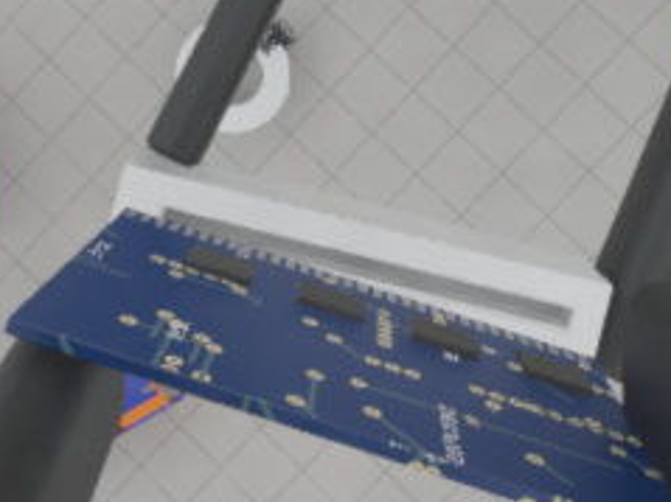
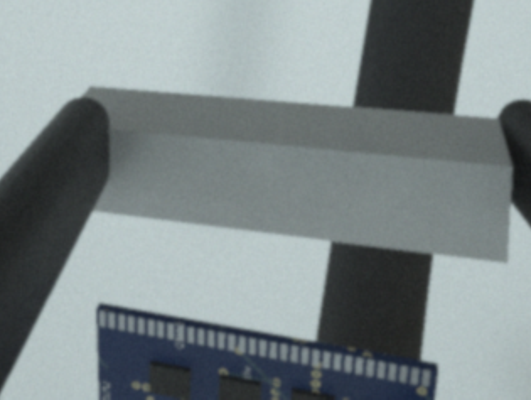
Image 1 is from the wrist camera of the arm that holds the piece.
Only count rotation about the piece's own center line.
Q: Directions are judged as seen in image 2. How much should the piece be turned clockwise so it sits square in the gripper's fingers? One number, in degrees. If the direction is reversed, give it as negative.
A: 16.8
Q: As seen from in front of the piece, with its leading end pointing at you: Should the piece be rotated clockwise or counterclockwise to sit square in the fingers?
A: Clockwise
